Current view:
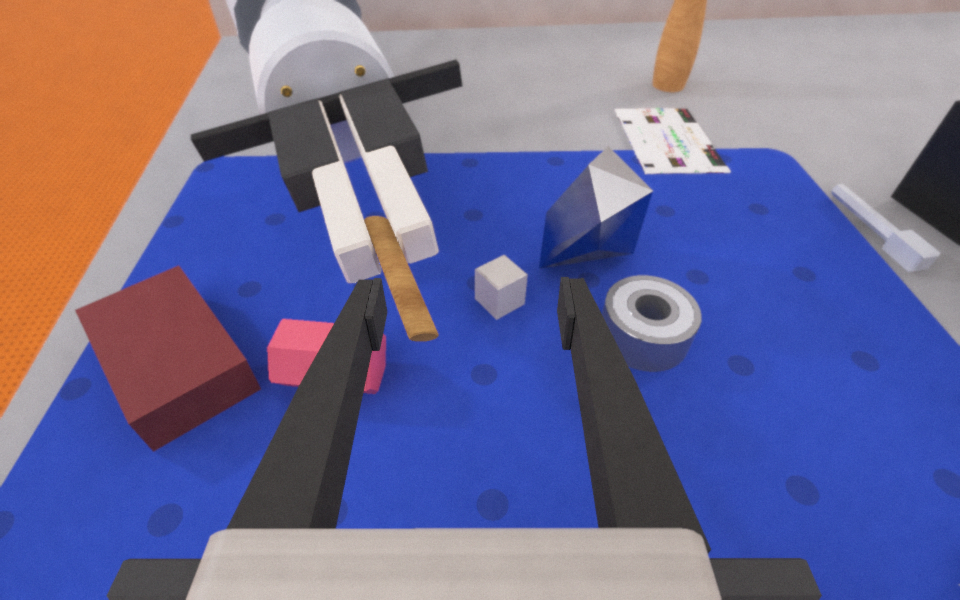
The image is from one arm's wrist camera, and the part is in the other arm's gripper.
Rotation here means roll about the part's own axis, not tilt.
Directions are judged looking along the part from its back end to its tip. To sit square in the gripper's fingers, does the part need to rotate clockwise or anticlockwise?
Clockwise
